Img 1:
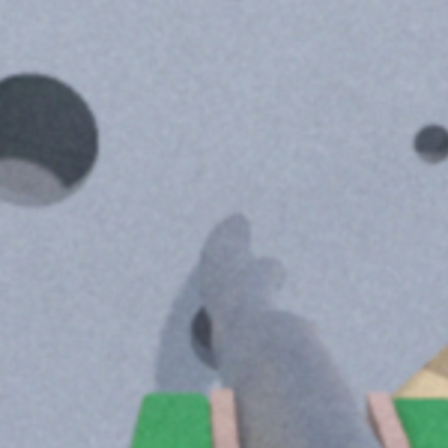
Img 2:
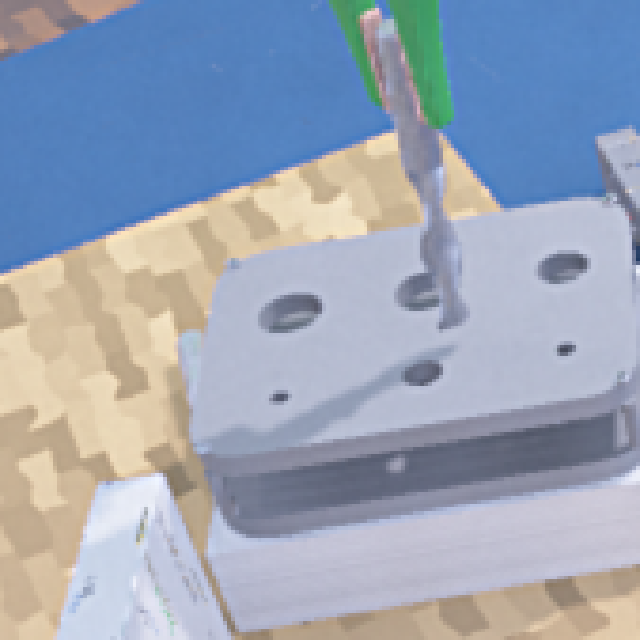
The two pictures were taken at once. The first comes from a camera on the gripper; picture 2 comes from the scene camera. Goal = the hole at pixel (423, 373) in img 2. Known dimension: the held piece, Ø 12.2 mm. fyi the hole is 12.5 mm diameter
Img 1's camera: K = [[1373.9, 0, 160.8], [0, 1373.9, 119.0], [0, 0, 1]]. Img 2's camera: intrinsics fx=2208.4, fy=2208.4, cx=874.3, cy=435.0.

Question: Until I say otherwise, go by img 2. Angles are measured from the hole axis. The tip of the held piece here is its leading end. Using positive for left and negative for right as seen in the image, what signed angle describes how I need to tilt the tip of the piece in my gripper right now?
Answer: -4°
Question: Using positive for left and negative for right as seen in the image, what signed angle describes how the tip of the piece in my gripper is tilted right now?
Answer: 4°
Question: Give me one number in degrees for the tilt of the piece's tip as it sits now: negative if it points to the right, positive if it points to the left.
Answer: +4°
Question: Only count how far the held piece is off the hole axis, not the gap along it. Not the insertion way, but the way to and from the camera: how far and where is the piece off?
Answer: 9 mm too far from the camera
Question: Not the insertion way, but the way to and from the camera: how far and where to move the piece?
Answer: 9 mm closer to the camera
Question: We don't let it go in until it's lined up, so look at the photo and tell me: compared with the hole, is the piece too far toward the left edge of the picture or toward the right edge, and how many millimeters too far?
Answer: Toward the right edge, 13 mm
